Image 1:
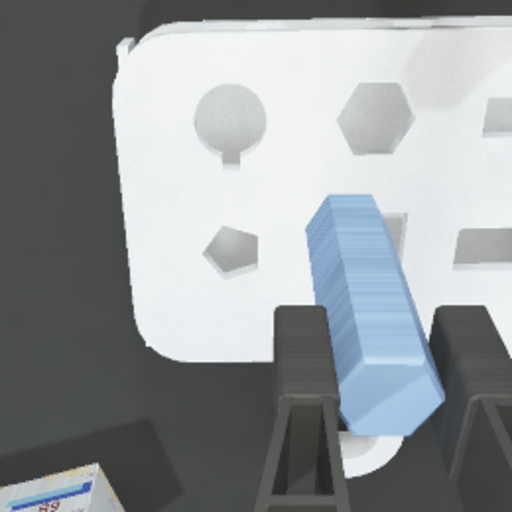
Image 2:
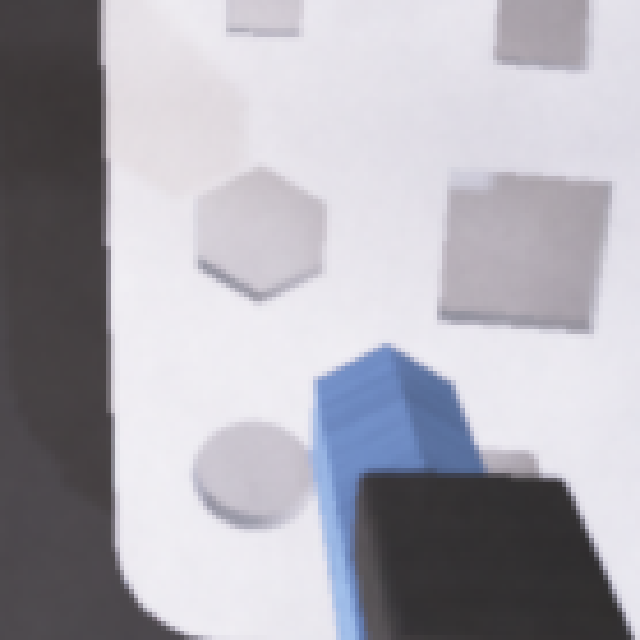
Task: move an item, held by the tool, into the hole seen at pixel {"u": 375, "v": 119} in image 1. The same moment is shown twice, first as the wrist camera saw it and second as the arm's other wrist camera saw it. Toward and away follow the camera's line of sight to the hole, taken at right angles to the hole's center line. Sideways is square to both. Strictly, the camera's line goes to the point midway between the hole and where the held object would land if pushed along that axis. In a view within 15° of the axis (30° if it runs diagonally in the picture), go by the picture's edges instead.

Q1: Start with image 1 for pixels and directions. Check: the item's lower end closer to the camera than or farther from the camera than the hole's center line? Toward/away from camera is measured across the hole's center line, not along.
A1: Farther

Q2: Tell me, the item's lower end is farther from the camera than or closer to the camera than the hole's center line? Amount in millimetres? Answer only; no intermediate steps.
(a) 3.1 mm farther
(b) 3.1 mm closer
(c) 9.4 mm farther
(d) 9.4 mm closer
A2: c

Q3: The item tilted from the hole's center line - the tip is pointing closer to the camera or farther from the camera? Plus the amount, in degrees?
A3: Closer, 4 degrees

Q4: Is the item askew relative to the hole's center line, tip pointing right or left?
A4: Right

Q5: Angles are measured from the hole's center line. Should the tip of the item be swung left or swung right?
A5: It should be swung left.
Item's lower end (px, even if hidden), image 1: [346, 226]
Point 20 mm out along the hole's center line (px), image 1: [389, 138]
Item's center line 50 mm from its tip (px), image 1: [374, 341]
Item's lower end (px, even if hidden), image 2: [380, 413]
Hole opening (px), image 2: [260, 235]
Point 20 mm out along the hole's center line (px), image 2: [252, 281]
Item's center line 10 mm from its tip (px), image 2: [389, 449]
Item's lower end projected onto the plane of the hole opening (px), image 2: [375, 314]
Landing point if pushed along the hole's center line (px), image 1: [330, 183]

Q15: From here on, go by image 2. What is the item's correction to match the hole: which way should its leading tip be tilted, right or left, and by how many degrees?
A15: Right, 5 degrees
